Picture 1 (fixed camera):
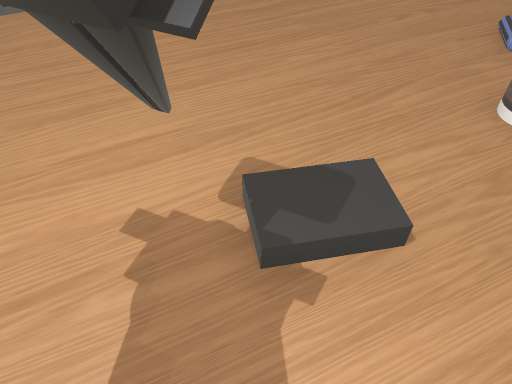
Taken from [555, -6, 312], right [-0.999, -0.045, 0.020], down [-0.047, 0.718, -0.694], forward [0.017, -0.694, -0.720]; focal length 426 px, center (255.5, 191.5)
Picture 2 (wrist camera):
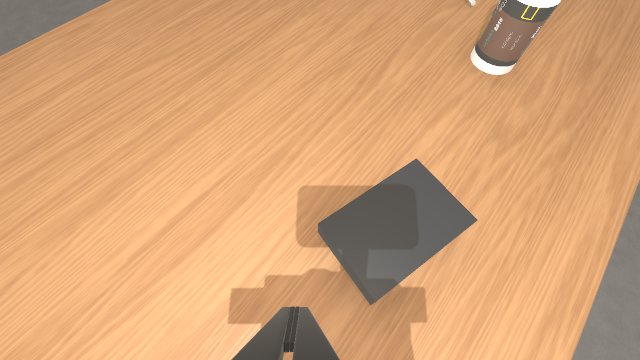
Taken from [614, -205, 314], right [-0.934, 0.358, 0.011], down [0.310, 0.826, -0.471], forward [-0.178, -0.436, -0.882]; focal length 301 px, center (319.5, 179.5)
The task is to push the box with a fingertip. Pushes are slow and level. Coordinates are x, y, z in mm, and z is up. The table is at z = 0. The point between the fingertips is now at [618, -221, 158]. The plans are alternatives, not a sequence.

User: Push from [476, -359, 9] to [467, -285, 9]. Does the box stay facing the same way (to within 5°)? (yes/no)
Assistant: no

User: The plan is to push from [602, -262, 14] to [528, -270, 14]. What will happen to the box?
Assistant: It slides along with almost no turn.

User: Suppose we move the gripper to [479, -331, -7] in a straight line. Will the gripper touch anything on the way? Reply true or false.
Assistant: true

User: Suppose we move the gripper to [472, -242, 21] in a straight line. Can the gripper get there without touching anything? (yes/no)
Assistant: no

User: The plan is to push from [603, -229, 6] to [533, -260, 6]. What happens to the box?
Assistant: It slides along with almost no turn.

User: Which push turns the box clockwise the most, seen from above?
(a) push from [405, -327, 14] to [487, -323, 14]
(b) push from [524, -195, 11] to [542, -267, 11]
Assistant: (b)

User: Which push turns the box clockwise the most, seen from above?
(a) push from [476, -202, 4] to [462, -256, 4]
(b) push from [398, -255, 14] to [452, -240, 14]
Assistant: (b)
